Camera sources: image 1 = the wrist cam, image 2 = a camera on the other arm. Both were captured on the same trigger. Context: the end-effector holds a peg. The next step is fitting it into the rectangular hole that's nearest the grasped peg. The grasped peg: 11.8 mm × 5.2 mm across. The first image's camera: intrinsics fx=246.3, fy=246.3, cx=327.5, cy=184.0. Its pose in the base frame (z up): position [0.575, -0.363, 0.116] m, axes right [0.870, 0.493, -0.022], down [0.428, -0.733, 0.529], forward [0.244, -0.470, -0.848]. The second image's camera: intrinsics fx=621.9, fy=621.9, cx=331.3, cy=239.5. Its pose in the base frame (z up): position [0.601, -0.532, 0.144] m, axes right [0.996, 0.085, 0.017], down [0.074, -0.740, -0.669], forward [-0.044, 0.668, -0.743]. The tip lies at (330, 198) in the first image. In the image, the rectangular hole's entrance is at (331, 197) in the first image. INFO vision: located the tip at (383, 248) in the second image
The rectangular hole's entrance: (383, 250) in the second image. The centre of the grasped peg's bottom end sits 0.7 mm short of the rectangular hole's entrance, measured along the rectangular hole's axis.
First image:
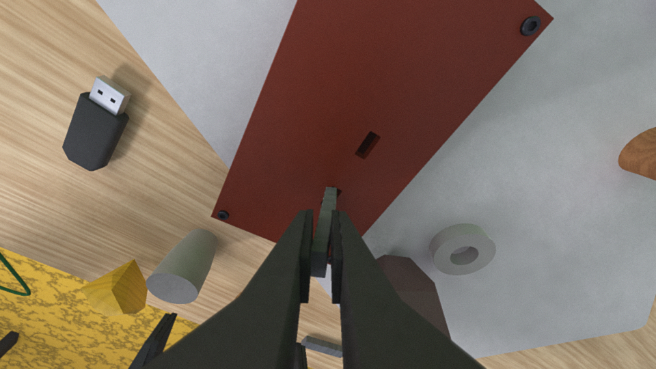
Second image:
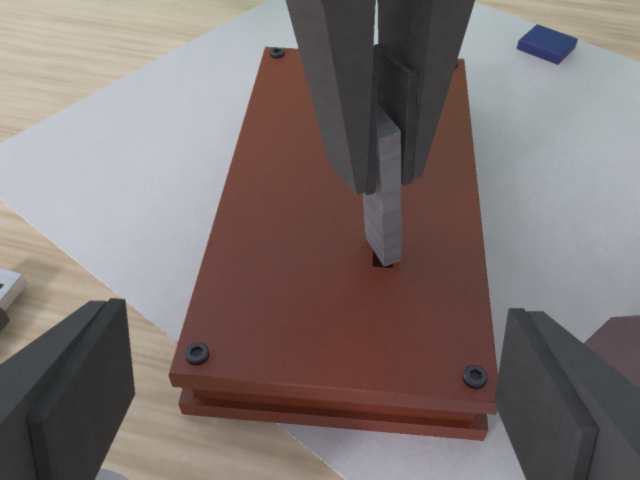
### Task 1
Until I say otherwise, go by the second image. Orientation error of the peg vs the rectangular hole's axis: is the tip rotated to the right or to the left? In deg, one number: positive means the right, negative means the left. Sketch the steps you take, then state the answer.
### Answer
Tip at (383, 248)
30 mm back along its center line: (379, 161)
If it were straight, that would be at (393, 162)
The difference has a component of 13.6 px to the left
At about 4.36 px/mm, that's 13.6 / 4.36 = 3.1 mm
Its tail end leans asin(3.1 / 30) = 6° that way, so its tip points to the right
Final answer: 6

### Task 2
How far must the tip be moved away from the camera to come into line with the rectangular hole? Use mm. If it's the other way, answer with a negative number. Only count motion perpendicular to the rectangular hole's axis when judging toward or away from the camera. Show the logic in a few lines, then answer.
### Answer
The second image: tip at (383, 248), rectangular hole at (383, 250)
The first image: tip at (330, 198), rectangular hole at (331, 197)
Let g be the gap along the axis, d the offset away from the second image's camera, and s the offset to the right in the second image
s ≈ -0.1 mm
In the second image it looks 0.5 mm out along the axis: 0.66 g + 0.75 d = 0.5
In the first image it looks 0.3 mm out along the axis: 0.57 g - 0.69 d + 0.44 s = 0.3
Solving: g = 0.7 mm, d = 0.1 mm
Final answer: -0.1

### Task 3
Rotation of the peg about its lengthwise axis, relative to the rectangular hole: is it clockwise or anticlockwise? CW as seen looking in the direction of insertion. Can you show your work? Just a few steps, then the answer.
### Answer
Across its tip, its midline runs from (374, 251) to (392, 244)
Matched to the rectangular hole, that would run from (373, 248) to (393, 248)
So it's rolled about 28° anticlockwise
Final answer: Anticlockwise
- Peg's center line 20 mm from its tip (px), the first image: (325, 224)
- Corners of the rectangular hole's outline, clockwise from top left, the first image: (332, 185), (342, 190), (329, 208), (319, 204)
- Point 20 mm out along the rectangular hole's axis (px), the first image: (330, 225)
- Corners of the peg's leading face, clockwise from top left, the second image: (365, 236), (382, 230), (402, 259), (384, 266)
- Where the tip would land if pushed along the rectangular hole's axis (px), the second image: (383, 249)
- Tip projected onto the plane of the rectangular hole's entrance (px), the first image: (330, 197)
